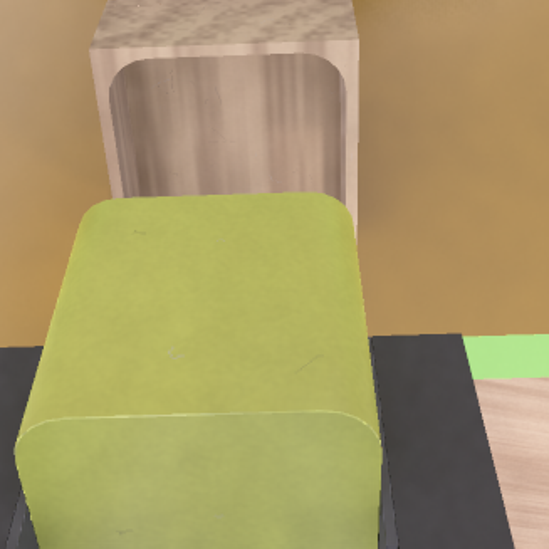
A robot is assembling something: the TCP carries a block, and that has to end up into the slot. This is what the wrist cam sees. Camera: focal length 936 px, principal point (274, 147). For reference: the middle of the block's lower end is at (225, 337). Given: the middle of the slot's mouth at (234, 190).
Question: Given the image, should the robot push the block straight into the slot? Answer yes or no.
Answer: Yes. It's lined up and straight, so guide it straight in.

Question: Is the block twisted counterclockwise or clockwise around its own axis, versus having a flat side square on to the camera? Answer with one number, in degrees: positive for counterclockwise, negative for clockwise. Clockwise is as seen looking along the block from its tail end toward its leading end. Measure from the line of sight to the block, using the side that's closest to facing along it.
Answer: 6

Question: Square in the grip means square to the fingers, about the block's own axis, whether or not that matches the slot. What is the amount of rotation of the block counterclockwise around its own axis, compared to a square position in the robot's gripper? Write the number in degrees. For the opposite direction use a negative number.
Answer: 0
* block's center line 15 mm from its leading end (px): (220, 435)
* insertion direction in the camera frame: [0.00, -0.53, 0.85]
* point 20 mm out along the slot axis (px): (229, 276)
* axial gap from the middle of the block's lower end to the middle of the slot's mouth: 32 mm
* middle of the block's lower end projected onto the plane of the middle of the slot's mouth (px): (234, 190)
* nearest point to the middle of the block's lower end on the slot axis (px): (225, 337)
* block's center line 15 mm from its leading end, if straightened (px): (220, 435)
